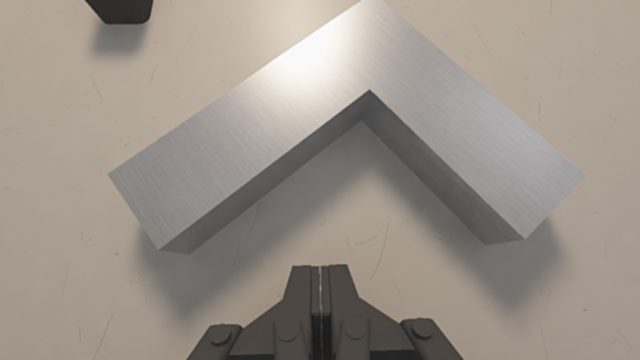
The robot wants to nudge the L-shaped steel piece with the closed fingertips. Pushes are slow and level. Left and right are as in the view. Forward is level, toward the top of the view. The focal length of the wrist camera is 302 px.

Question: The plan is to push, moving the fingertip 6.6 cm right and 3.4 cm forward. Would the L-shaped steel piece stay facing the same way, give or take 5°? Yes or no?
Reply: No

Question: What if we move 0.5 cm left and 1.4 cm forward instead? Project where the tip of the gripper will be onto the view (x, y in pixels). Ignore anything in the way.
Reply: [305, 242]
